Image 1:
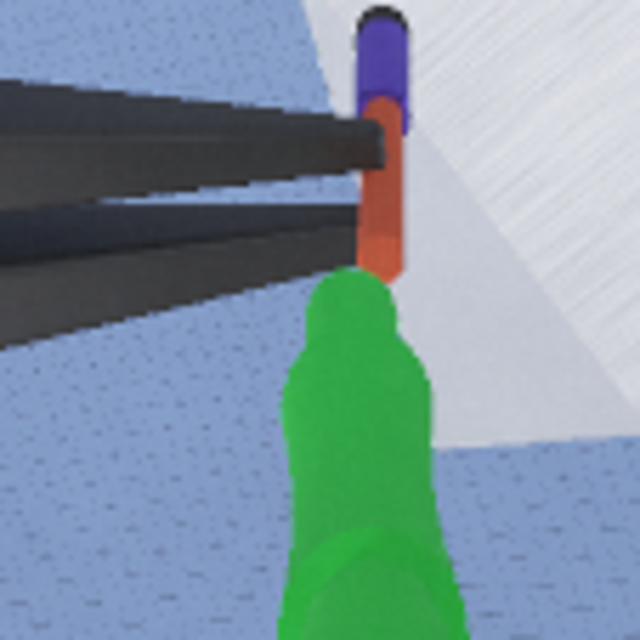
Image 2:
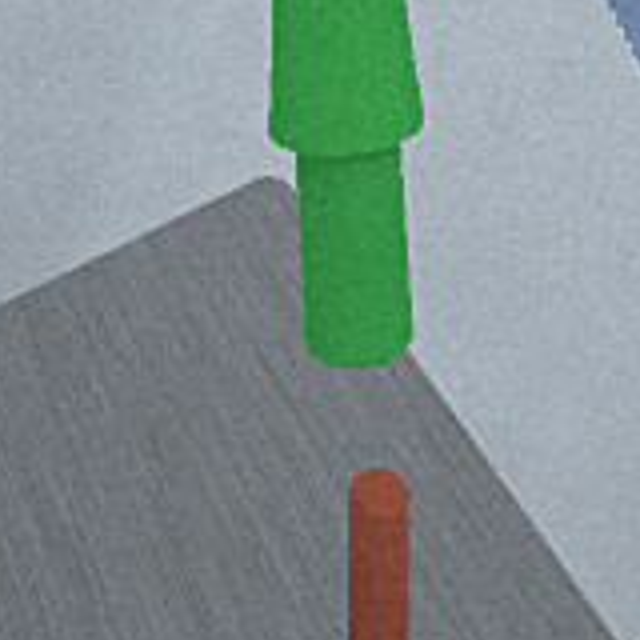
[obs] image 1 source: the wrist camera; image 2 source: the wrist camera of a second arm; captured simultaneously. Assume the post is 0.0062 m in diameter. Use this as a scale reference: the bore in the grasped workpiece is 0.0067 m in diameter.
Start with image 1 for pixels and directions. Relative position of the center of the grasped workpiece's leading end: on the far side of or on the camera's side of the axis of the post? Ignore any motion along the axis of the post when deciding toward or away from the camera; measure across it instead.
camera's side

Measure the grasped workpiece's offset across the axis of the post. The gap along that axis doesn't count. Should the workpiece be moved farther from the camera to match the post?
Yes

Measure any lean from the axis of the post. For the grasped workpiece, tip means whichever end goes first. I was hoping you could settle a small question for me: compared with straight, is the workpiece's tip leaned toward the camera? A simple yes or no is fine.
No

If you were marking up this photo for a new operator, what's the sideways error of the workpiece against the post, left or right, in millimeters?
Left, 4 mm

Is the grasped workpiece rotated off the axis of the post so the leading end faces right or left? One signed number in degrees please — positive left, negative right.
3

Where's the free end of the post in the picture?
[381, 260]

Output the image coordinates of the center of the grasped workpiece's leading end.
[351, 318]

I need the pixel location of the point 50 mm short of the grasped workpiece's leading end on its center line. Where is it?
[370, 596]

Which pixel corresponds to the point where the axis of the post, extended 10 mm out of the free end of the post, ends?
[381, 305]

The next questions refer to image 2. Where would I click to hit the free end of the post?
[379, 486]

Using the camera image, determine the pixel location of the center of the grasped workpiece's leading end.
[359, 338]

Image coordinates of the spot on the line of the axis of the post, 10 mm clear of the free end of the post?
[380, 379]

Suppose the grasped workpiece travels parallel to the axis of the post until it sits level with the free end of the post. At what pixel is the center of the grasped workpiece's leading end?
[358, 511]

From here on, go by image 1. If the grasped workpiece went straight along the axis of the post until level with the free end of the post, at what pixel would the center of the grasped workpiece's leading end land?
[353, 246]

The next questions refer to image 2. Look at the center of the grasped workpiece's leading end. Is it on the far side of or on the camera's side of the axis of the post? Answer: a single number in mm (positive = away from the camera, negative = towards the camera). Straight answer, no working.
-3

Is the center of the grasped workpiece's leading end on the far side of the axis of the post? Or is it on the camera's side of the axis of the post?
camera's side
